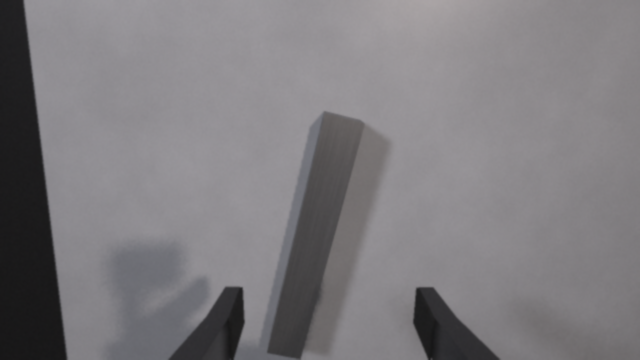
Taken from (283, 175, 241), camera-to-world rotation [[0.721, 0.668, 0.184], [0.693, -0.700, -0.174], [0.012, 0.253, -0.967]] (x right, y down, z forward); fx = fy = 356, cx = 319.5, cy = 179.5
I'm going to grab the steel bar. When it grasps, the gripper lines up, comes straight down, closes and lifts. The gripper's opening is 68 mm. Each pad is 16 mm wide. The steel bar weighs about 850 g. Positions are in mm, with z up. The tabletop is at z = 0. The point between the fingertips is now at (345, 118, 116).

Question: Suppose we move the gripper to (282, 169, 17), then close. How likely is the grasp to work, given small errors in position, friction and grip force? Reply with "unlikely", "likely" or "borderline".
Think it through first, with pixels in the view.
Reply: Open fingertips: (250, 93) and (361, 94)
Their height above the table: 17 mm
Way in: clear.
Between the pads: nothing. They close 3 mm to the side of it.
Answer: unlikely
